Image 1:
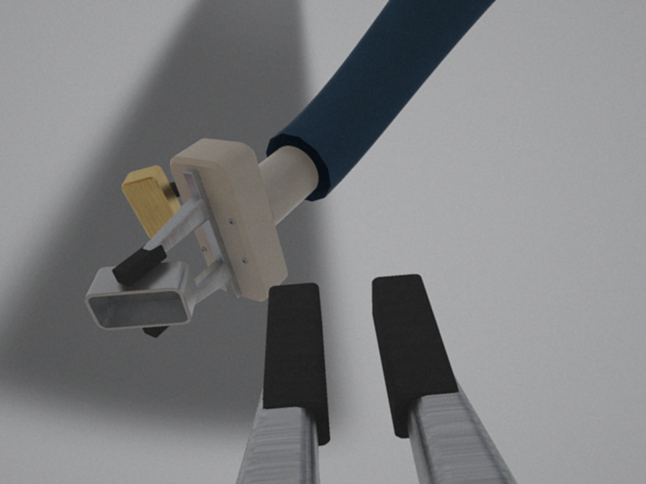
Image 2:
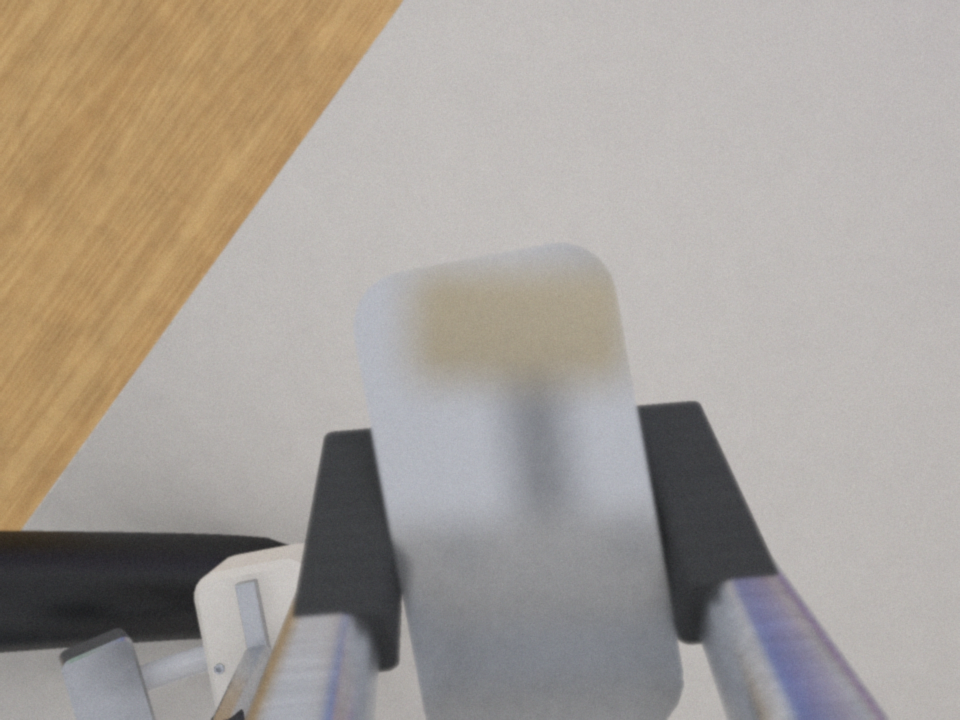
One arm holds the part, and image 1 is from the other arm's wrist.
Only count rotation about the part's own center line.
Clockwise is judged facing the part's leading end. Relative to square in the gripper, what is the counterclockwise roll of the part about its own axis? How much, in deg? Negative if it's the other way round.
-6
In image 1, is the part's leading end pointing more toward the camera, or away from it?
Toward
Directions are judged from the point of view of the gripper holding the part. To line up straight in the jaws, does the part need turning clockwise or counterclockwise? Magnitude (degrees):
6° clockwise
